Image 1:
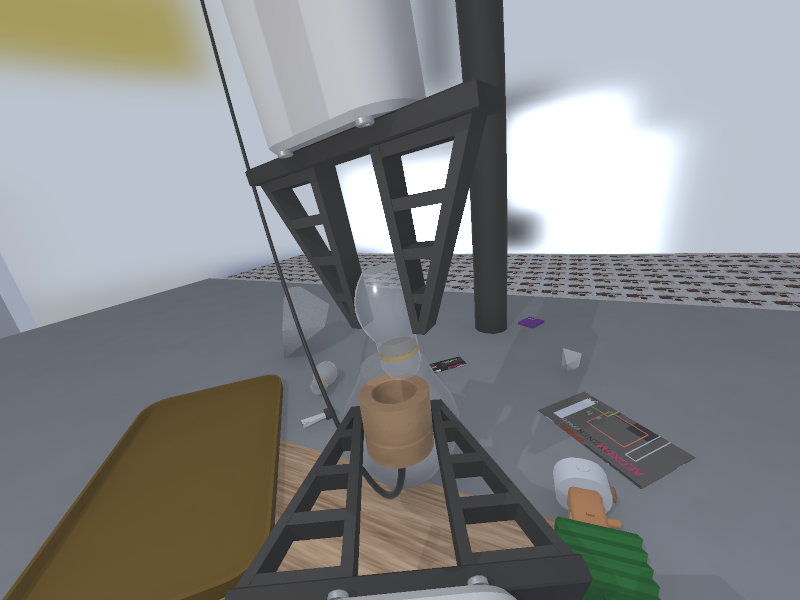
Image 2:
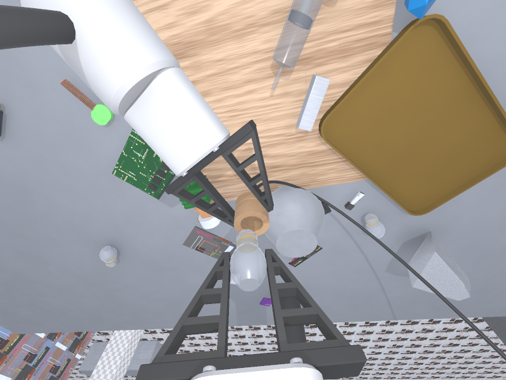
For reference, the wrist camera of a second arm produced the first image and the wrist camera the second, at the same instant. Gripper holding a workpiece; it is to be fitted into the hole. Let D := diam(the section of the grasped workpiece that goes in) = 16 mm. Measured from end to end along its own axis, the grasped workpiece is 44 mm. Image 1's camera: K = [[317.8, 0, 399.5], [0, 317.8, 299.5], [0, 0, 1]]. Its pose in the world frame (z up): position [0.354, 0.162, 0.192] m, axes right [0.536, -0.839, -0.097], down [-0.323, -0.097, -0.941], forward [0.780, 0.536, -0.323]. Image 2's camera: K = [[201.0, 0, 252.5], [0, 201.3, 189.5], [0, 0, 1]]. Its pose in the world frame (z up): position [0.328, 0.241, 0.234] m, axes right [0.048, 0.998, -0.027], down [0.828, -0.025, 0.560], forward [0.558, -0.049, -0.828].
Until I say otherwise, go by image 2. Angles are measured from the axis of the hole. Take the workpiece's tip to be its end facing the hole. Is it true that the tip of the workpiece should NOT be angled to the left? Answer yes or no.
yes
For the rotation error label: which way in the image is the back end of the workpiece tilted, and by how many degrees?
Right, 3°
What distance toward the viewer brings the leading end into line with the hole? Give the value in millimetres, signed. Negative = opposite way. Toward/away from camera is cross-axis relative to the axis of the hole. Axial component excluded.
3
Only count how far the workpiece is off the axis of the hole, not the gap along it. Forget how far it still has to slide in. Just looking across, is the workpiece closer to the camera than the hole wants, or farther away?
farther away
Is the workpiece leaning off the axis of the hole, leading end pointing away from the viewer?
Yes
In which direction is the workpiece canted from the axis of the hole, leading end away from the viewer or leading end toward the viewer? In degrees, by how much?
Away, 7 degrees
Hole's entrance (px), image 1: (393, 390)
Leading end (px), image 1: (403, 371)
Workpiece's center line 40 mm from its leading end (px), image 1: (381, 278)
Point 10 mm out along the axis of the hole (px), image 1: (391, 368)
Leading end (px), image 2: (246, 235)
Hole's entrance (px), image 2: (251, 224)
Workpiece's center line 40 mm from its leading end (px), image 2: (249, 279)
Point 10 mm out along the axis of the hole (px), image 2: (251, 234)
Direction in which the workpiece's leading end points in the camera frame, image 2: [-0.06, -0.50, 0.87]
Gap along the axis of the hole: 8 mm
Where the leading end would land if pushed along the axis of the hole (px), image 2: (246, 227)
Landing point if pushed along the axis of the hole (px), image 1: (405, 389)
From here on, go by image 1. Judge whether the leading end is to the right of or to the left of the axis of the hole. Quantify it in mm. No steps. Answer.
Right, 5 mm
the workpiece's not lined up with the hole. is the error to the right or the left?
to the right
